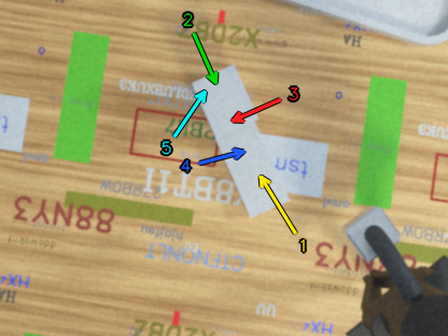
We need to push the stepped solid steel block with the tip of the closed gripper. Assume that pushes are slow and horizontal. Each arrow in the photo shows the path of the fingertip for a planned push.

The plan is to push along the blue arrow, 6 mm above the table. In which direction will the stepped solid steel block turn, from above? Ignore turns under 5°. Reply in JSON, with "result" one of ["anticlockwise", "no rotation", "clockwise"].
{"result": "anticlockwise"}
